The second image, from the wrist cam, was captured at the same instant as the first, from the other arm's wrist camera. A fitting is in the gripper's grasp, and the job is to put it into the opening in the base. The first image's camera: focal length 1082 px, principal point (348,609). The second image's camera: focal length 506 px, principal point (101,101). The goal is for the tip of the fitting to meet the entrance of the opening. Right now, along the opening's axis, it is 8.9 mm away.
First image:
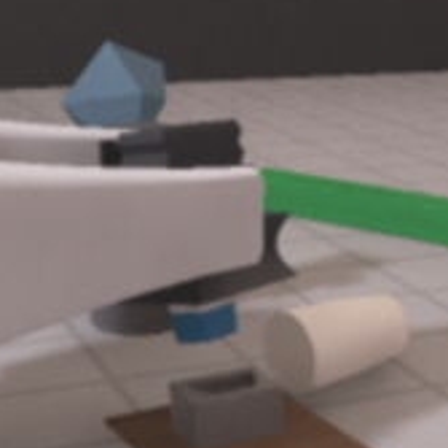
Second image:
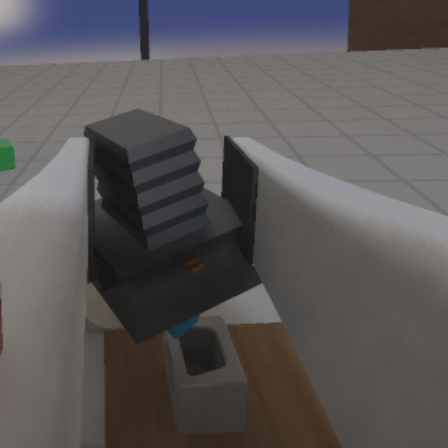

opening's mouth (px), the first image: (225,383)
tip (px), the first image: (211,336)
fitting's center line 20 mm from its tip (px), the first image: (196,243)
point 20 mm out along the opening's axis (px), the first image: (221,293)
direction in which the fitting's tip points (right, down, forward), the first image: [0.10, 0.89, 0.44]
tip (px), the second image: (173,313)
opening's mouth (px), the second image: (201,346)
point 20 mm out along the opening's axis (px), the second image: (199,264)
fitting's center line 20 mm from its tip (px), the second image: (155,230)
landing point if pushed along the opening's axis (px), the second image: (174,348)
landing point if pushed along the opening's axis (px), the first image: (212,374)
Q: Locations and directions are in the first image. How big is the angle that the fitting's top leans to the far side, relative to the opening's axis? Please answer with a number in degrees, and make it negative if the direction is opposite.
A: 7
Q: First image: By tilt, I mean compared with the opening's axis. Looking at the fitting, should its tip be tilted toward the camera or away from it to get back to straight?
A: away
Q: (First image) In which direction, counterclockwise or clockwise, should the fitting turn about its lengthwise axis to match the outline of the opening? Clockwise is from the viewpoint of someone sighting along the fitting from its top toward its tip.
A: clockwise
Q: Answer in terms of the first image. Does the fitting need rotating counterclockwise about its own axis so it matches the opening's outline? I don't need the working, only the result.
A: no
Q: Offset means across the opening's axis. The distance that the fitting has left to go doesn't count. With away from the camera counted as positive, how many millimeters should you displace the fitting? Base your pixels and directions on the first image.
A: -5 mm
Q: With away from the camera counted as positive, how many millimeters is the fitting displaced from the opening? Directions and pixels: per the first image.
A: 5 mm
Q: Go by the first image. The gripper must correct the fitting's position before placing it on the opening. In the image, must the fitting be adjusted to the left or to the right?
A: To the right
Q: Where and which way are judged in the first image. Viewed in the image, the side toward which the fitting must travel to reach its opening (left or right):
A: Right
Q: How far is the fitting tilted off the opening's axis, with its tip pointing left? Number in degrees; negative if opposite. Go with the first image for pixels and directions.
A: -6
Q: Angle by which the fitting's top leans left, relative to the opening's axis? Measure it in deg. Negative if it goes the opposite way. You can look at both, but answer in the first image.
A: 6
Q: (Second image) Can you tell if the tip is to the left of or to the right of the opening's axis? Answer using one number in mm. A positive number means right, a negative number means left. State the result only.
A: -6
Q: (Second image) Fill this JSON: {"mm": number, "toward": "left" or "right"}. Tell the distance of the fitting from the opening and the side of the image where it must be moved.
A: {"mm": 6, "toward": "right"}
